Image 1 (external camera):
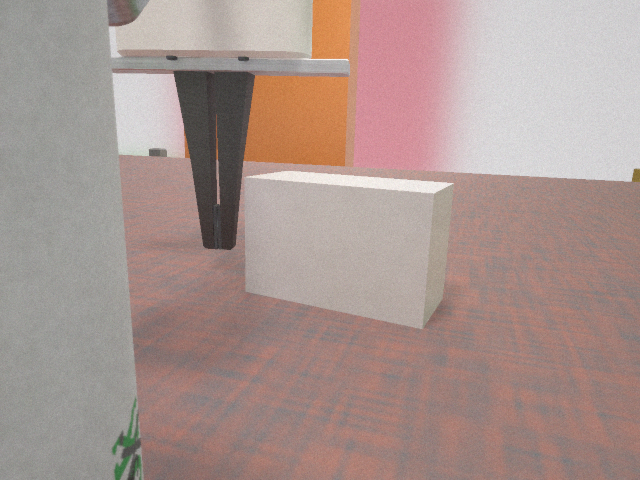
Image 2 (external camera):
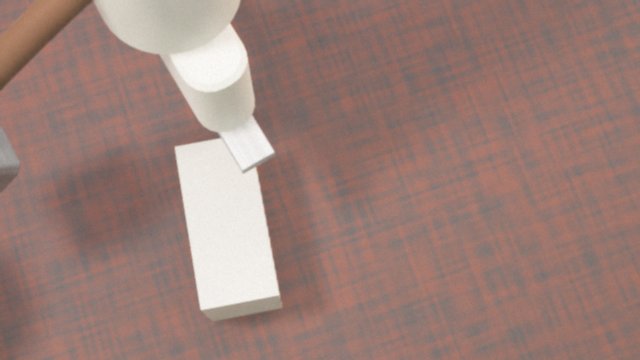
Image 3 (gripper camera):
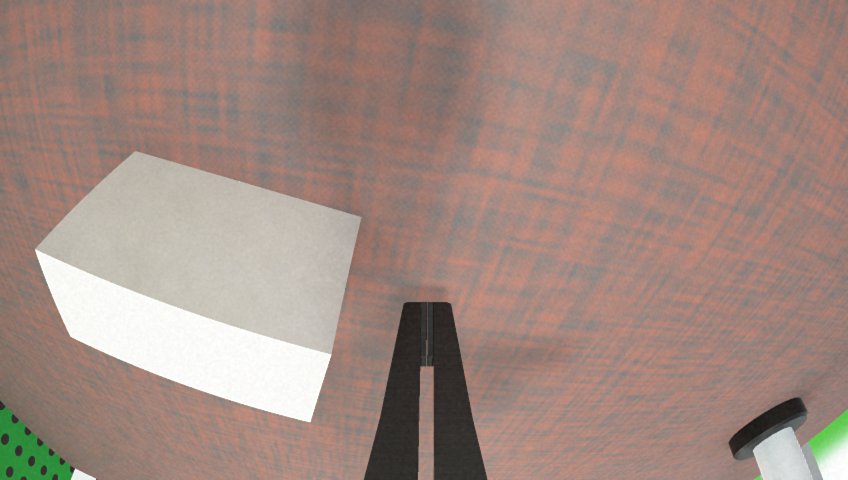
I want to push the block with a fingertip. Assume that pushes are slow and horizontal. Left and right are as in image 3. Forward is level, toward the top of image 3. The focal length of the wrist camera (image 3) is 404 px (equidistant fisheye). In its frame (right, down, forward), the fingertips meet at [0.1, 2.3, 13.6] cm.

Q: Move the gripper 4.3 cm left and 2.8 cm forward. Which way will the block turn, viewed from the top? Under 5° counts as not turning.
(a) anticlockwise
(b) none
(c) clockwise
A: a

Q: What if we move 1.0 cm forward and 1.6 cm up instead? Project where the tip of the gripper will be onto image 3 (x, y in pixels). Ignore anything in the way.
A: [427, 321]

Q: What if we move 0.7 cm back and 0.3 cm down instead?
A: [427, 313]

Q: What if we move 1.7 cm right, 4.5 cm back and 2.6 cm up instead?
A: [470, 433]

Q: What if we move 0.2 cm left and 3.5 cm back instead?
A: [422, 365]

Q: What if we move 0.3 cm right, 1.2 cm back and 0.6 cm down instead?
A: [435, 315]
